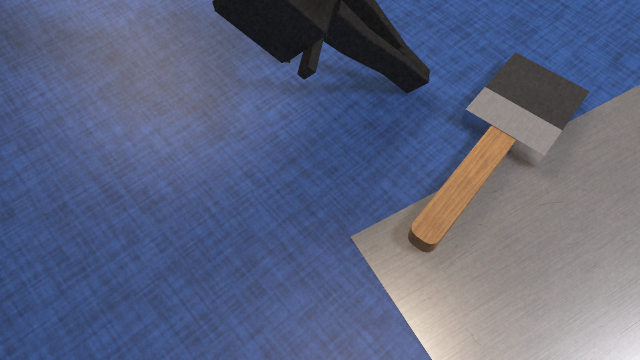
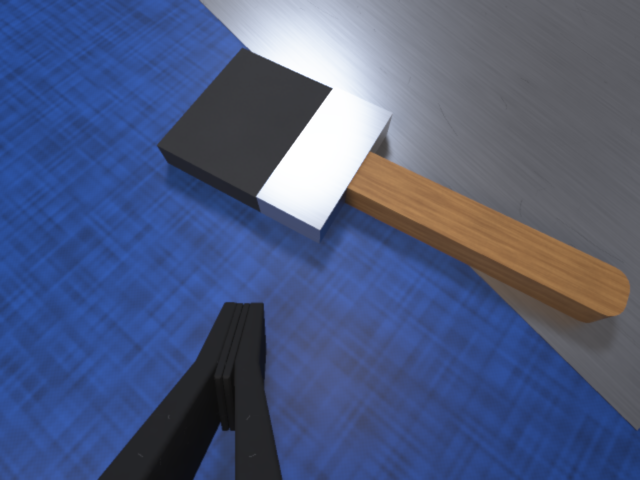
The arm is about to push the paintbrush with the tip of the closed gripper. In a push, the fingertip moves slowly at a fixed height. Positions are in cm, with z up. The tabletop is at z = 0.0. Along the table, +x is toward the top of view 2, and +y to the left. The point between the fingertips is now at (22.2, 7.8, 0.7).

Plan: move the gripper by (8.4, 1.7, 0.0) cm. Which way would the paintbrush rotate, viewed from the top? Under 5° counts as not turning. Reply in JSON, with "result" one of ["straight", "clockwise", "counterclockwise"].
{"result": "clockwise"}

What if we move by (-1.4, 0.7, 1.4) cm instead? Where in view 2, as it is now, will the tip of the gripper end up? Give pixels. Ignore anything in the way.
(209, 369)
